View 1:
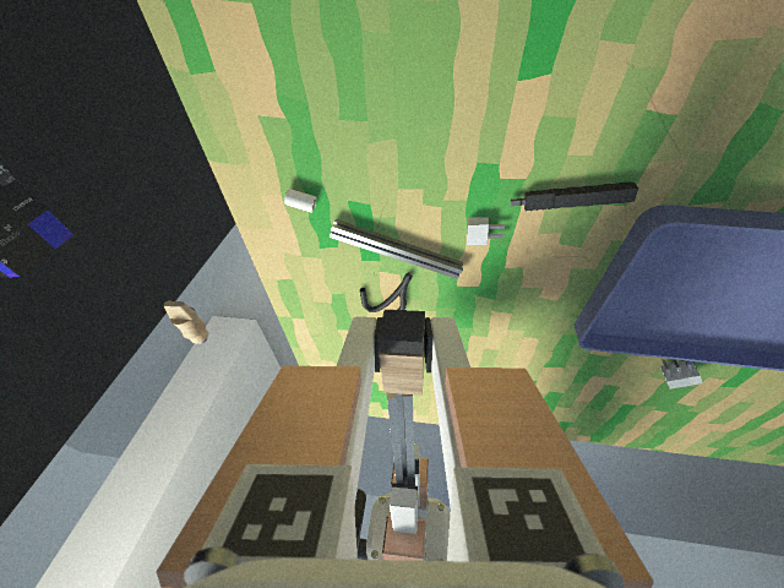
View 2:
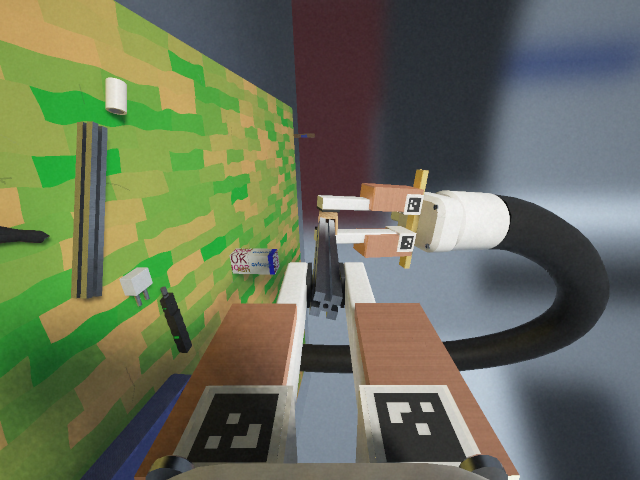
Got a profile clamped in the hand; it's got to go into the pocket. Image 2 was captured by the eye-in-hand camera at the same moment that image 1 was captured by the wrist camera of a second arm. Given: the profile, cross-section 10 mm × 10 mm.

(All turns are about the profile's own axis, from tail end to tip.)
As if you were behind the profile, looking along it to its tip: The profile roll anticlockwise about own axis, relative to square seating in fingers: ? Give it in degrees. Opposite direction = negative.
-15
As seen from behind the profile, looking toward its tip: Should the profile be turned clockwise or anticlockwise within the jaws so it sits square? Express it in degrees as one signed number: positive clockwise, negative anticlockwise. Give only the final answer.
-15
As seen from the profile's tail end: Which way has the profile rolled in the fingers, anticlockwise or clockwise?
Clockwise
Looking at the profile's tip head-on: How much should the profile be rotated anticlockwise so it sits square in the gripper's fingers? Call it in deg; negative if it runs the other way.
-15
